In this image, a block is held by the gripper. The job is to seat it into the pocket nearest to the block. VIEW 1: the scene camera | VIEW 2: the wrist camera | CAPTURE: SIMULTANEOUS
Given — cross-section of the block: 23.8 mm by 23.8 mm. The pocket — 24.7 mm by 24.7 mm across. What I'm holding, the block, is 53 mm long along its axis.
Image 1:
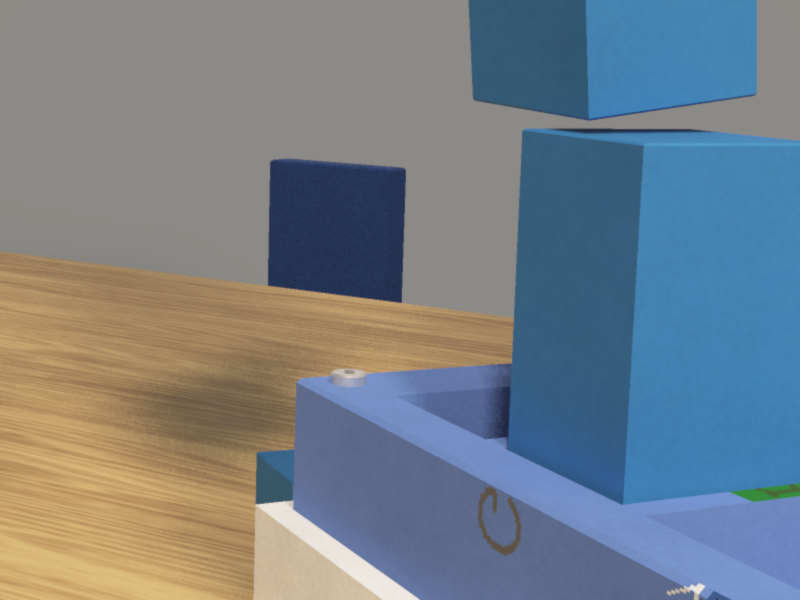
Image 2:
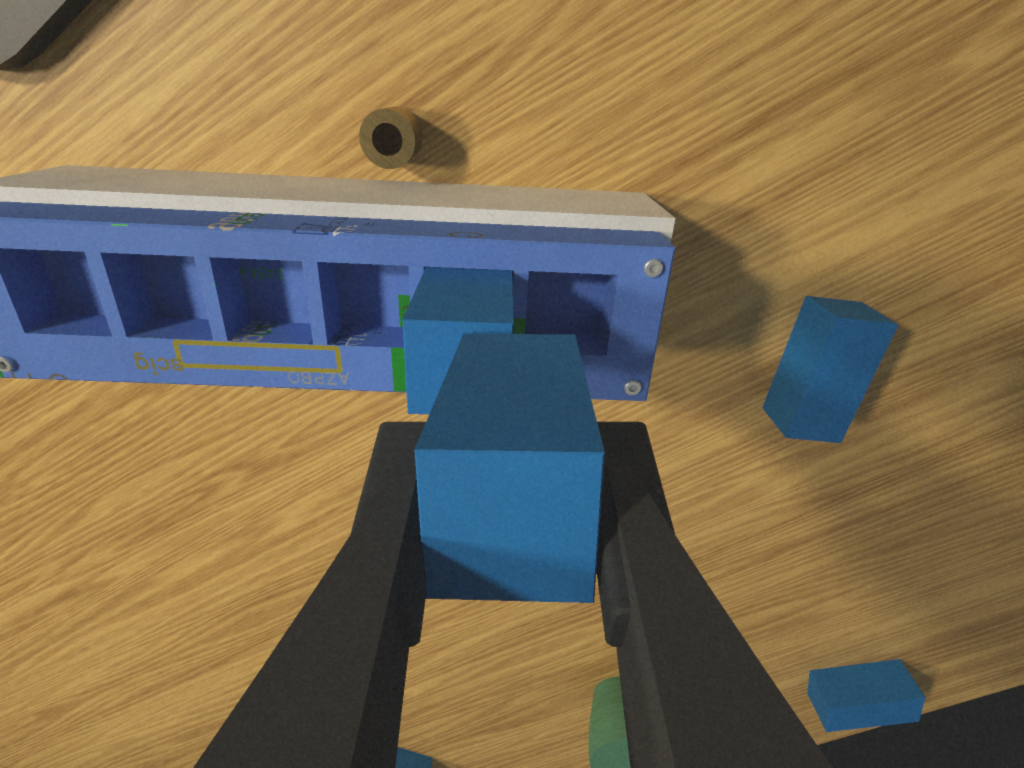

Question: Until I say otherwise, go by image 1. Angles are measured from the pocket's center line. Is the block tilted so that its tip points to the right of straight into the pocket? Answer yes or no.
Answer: yes
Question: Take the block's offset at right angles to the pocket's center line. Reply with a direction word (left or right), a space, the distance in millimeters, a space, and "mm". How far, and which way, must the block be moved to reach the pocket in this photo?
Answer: left 9.2 mm
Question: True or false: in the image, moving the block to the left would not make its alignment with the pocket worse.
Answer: True
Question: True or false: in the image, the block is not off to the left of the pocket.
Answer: True
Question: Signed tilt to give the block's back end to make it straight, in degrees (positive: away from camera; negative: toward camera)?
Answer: +6°
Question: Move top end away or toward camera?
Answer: away
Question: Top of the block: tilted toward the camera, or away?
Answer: Toward
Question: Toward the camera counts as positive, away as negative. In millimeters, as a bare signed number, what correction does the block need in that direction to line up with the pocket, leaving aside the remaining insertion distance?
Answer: -12.1
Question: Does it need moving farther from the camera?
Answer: Yes.
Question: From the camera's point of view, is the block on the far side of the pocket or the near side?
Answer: The near side
